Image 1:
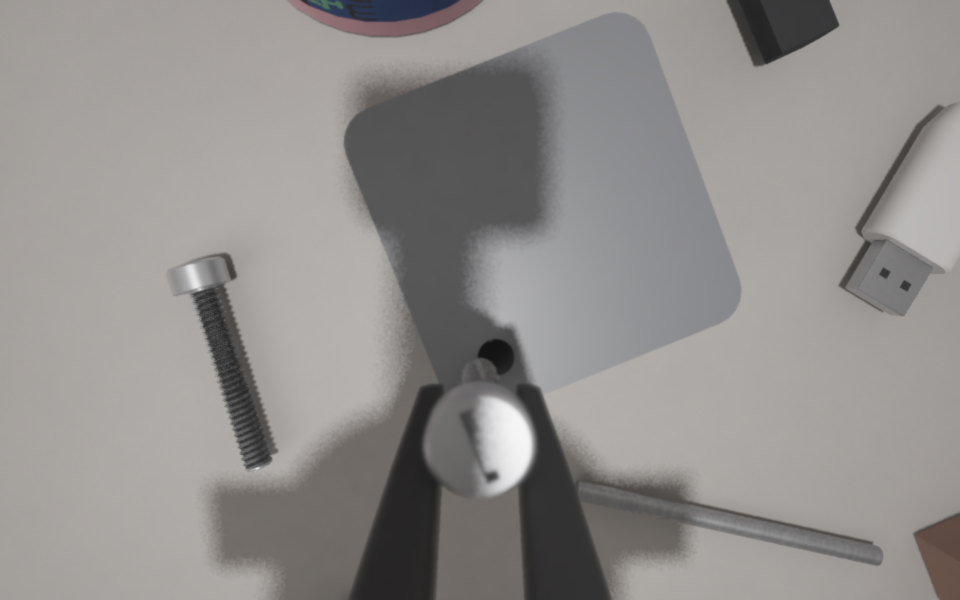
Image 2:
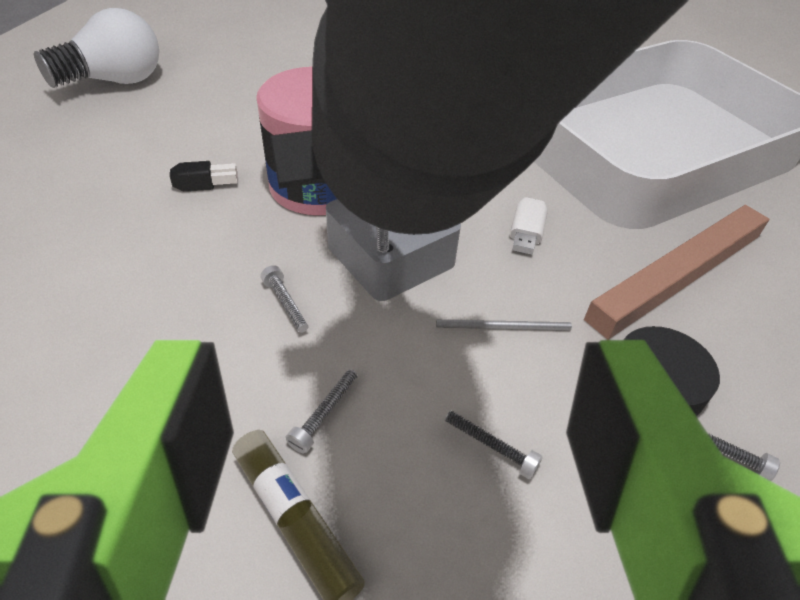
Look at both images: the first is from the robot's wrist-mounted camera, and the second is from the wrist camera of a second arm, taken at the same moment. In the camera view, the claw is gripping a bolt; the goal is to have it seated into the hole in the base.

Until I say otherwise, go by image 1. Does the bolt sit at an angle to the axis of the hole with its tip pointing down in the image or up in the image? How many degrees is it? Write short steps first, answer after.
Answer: Tip at (479,374)
30 mm back along its center line: (479,415)
If it were straight, that would be at (488,417)
The difference has a component of 2.6 px up in the image
At about 8.05 px/mm, that's 2.6 / 8.05 = 0.3 mm
Its rear end leans asin(0.3 / 30) = 1° that way, so its tip points down in the image
Answer: 1° down
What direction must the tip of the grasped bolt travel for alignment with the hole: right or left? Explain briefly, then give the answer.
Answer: Tip at (479,374), hole at (495,357)
Gap along the axis ≈ 2.0 mm
Pushed straight in, it lands at (479,372)
Its miss has a component of 16.4 px left
Scale that way ≈ 5.78 px/mm
Offset = 16.4 / 5.78 = 2.8 mm
Answer: Right
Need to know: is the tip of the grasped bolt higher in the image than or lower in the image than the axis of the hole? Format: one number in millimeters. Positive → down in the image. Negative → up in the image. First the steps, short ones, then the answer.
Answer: Tip at (479,374), hole at (495,357)
Gap along the axis ≈ 2.0 mm
Pushed straight in, it lands at (479,372)
Its miss has a component of 15.2 px down in the image
Scale that way ≈ 5.74 px/mm
Offset = 15.2 / 5.74 = 2.6 mm
Answer: 2.6
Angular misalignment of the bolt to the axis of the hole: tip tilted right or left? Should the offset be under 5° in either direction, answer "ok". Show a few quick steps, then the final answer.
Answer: Tip at (479,374)
30 mm back along its center line: (479,415)
If it were straight, that would be at (488,417)
The difference has a component of 8.9 px left
At about 8.15 px/mm, that's 8.9 / 8.15 = 1.1 mm
Its rear end leans asin(1.1 / 30) = 2° that way, so its tip points right
Answer: ok
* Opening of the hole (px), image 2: (387,247)
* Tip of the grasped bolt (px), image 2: (382,249)
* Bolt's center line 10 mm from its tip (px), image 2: (382,234)
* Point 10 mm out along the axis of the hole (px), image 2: (387,232)
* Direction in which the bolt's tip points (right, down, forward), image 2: [-0.01, 0.68, 0.74]
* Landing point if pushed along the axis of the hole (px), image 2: (382,252)
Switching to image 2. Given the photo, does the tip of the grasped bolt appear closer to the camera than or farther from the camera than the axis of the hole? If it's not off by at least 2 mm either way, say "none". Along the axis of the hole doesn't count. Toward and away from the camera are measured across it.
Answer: Closer
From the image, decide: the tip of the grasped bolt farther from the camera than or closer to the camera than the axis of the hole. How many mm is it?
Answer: 3.2 mm closer
